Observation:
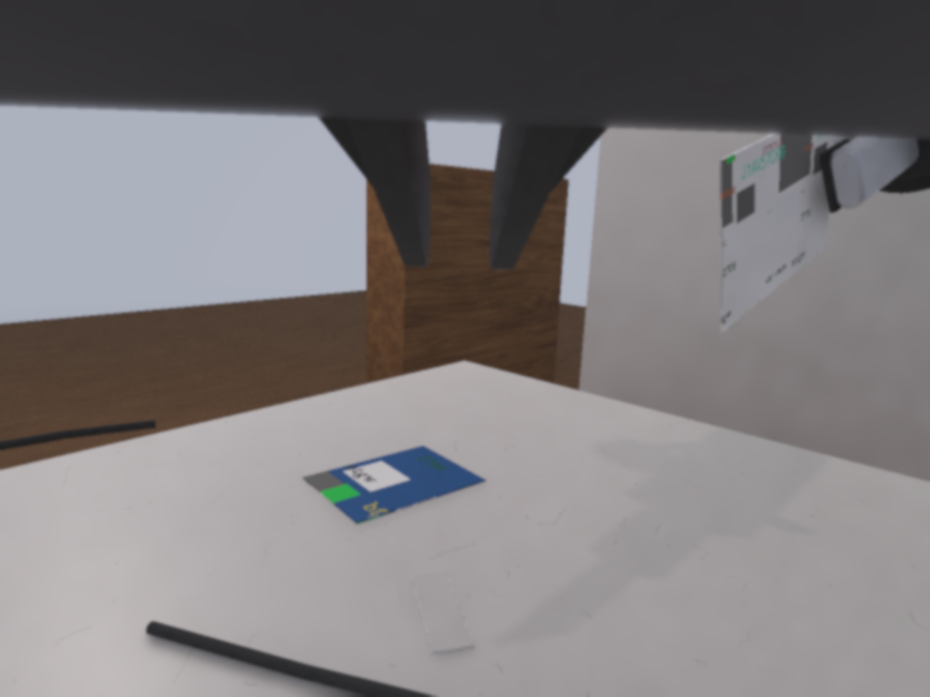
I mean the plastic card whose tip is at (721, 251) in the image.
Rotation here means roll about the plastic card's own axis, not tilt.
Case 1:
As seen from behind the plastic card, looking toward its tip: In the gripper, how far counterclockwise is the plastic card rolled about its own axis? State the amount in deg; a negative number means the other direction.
13
